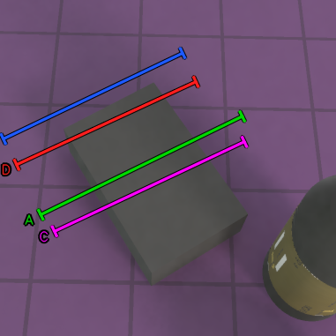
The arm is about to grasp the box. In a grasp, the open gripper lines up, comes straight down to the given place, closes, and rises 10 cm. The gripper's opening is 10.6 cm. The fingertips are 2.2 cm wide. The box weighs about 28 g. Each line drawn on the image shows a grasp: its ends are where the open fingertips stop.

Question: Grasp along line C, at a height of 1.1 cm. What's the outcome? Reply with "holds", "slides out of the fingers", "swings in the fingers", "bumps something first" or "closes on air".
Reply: holds
